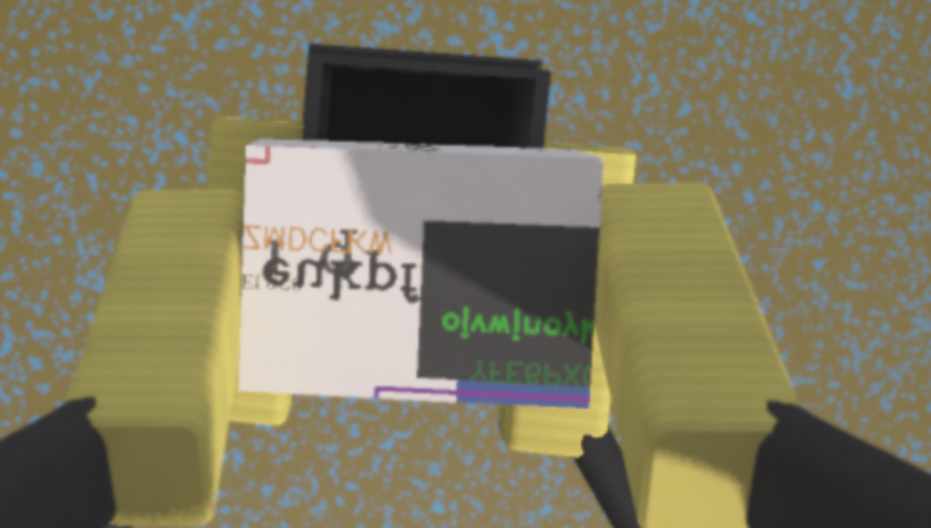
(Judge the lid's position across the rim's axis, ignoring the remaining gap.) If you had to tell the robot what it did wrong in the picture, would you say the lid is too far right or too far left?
I'd say it's too far left.
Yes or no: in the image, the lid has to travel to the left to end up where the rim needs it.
No
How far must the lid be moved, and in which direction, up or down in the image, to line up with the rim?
11 mm up
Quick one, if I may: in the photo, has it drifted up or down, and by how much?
Down, 11 mm
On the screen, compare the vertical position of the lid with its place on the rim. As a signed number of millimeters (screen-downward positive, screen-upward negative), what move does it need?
-11 mm
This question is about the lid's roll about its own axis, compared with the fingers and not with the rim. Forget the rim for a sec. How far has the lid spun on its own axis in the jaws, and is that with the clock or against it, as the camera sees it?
3 degrees with the clock
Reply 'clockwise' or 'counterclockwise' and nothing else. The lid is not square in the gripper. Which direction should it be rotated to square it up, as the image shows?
counterclockwise
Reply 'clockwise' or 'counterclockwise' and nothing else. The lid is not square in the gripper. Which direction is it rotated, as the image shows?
clockwise
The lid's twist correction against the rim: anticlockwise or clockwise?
The twist correction is clockwise.
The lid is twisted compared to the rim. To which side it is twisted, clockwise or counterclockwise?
Counterclockwise
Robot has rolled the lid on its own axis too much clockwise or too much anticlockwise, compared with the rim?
anticlockwise
